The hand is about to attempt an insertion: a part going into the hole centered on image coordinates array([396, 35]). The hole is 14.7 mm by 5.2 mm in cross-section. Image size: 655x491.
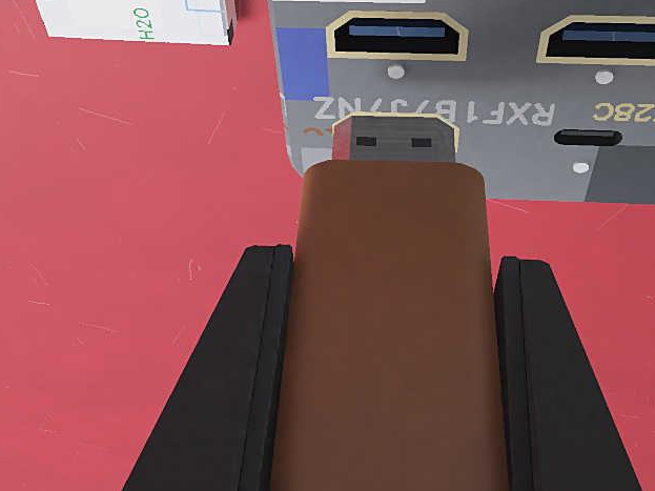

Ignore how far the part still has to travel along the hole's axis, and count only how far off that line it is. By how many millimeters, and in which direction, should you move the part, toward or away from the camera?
7 mm toward the camera
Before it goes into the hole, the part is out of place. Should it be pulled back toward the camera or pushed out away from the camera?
Pulled back
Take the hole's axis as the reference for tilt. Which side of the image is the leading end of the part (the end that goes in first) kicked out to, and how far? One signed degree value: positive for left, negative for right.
2°
